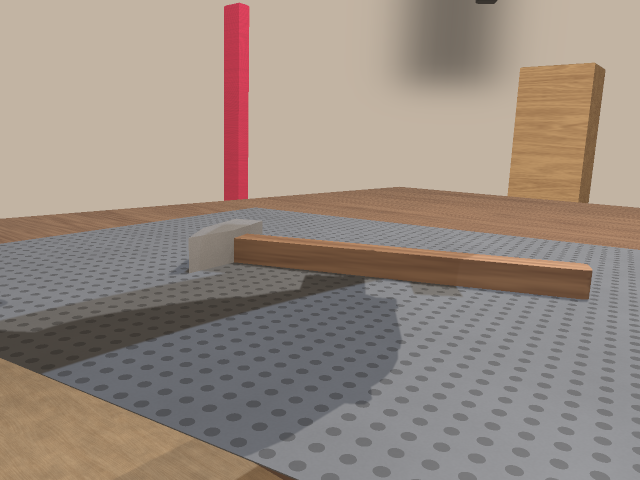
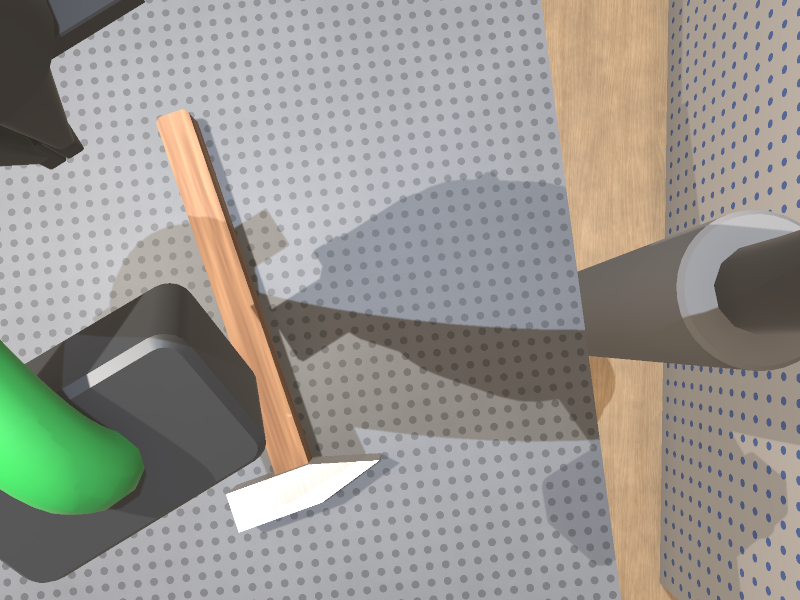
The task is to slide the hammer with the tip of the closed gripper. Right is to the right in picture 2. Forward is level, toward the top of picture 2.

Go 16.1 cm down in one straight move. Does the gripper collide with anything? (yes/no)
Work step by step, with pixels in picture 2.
Path of the gripper's tip: (59, 146) to (209, 231)
Height above the table: 15.8 cm to -0.3 cm
After 14.3 cm, a finger hits the hammer at (189, 221).
Answer: yes
